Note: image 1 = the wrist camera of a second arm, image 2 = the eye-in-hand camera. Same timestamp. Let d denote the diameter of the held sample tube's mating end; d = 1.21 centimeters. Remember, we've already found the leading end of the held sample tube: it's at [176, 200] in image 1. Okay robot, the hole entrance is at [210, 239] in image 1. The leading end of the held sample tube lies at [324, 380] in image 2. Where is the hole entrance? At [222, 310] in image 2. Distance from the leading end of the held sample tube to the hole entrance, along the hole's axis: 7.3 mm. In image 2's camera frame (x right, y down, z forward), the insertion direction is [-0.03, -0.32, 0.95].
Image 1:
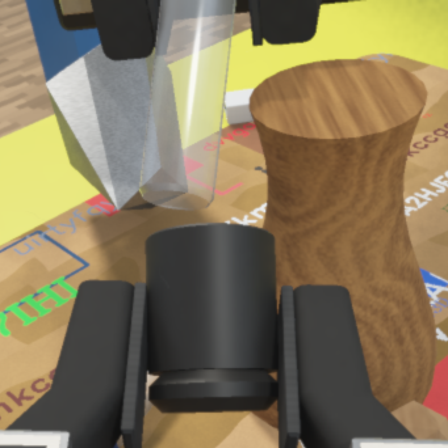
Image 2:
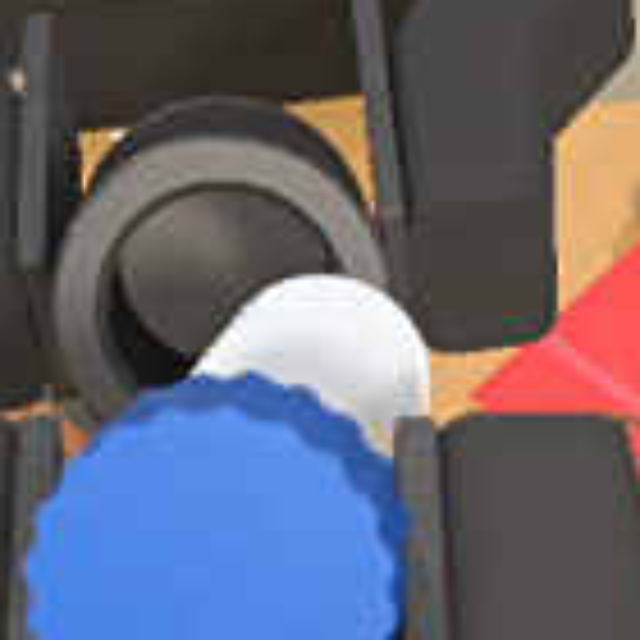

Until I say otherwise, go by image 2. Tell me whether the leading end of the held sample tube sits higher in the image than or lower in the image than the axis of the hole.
Lower

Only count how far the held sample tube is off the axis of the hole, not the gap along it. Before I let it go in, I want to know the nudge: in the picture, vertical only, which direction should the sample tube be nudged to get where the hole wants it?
Up

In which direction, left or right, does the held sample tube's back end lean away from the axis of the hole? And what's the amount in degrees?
Left, 8°

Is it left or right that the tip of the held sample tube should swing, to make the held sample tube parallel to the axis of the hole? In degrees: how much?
Left, 8°

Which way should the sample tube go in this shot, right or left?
It should go left.

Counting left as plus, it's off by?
-6 mm
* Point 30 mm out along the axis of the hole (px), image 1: [205, 51]
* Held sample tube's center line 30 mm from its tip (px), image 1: [196, 17]
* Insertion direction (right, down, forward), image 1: [0.03, 1.00, -0.04]
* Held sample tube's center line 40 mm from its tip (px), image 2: [227, 559]
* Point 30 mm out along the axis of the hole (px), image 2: [221, 415]
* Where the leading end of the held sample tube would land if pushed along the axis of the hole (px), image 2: [320, 356]
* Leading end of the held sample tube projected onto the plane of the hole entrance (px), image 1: [177, 245]
